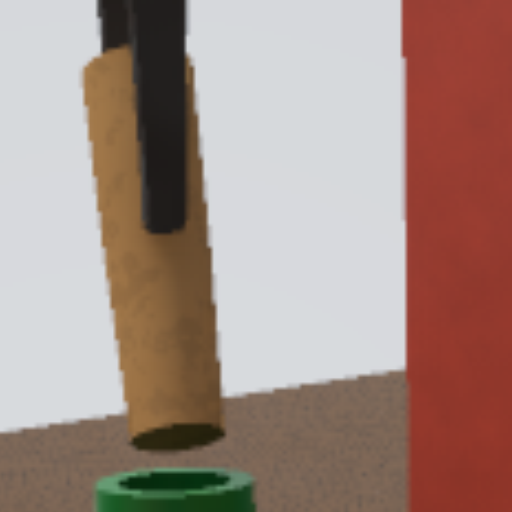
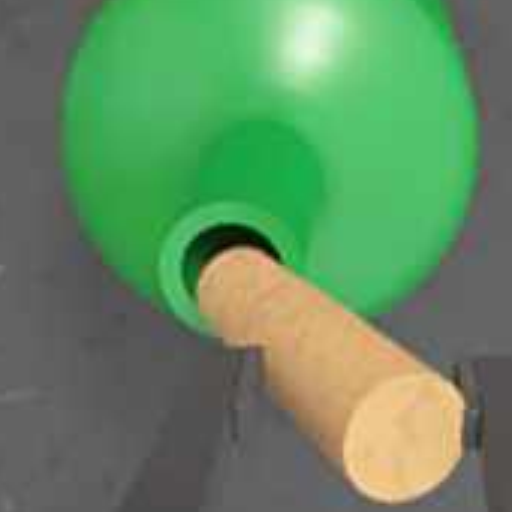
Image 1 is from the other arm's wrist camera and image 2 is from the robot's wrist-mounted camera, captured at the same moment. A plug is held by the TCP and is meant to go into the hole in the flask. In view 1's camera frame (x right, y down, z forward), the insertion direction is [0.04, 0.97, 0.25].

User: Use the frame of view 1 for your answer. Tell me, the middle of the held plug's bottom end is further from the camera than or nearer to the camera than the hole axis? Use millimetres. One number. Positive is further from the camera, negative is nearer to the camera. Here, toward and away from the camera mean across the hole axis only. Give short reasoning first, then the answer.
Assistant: View 1: tip at (178, 438), hole at (174, 481)
View 2: tip at (239, 291), hole at (232, 271)
Let g be the gap along the axis, d the offset away from view 1's camera, and s the offset to the right in view 1
s ≈ 0.6 mm
In view 1 it looks 4.6 mm out along the axis: 0.98 g + 0.18 d = 4.6
In view 2 it looks 1.4 mm across the axis (right is positive): 0.99 d + 0.15 s = 1.4
Solving: g = 4.5 mm, d = 1.3 mm
Answer: 1.3
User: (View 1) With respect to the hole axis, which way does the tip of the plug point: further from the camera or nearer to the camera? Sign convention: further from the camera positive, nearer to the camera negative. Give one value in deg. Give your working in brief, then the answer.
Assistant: If it were straight, the plug would be seen about 81° from end-on
It's seen about 106° from end-on
Its back end leans 106 - 81 = 25° further from the camera, so its tip points nearer to the camera
Answer: -25
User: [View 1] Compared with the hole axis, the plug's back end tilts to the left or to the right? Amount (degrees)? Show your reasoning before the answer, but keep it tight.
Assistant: Tip at (178, 438)
20 mm back along its center line: (158, 262)
If it were straight, that would be at (170, 249)
The difference has a component of 13.0 px to the left
At about 9.33 px/mm, that's 13.0 / 9.33 = 1.4 mm
Its back end leans asin(1.4 / 20) = 4° that way, so its tip points to the right
Answer: left, 4 deg
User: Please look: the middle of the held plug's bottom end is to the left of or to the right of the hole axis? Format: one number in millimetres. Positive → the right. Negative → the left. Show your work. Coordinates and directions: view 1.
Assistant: Tip at (178, 438), hole at (174, 481)
Gap along the axis ≈ 4.5 mm
Pushed straight in, it lands at (179, 478)
Its miss has a component of 5.3 px to the right
Scale that way ≈ 9.29 px/mm
Offset = 5.3 / 9.29 = 0.6 mm
Answer: 0.6
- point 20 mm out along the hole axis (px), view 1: (167, 294)
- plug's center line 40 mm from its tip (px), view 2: (393, 426)
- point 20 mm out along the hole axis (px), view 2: (213, 334)
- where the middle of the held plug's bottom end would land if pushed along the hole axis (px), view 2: (242, 278)
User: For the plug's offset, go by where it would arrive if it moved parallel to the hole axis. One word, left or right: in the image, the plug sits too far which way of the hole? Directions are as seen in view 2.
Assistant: right
